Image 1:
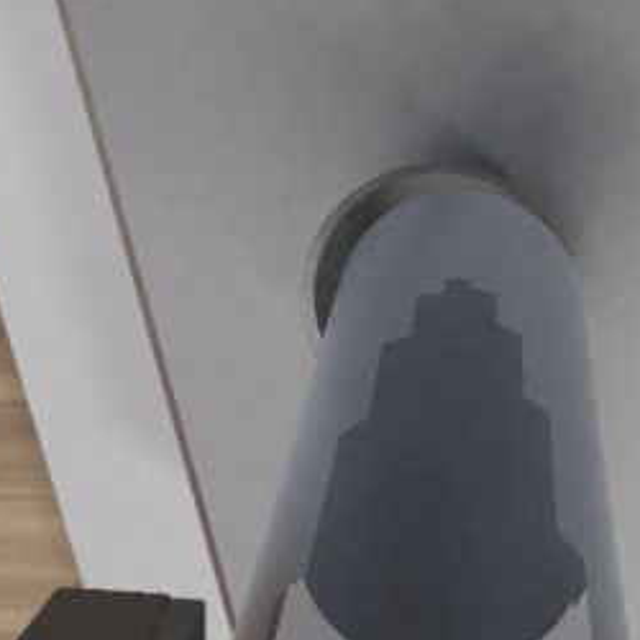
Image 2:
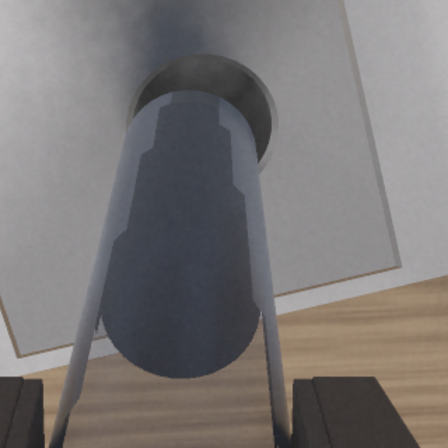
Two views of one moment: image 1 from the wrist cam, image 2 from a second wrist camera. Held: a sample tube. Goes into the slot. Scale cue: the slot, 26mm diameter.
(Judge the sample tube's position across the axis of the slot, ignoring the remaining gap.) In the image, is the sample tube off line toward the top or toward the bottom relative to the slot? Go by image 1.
Toward the top
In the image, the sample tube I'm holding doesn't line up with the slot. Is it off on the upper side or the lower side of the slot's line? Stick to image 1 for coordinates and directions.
upper
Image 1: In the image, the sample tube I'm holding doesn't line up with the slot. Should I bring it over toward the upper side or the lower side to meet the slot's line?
lower
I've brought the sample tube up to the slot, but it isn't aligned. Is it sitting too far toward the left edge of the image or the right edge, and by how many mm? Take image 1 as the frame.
The right edge, 2.6 mm
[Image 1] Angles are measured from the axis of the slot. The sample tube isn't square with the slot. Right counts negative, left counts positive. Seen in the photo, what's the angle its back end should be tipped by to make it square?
2°
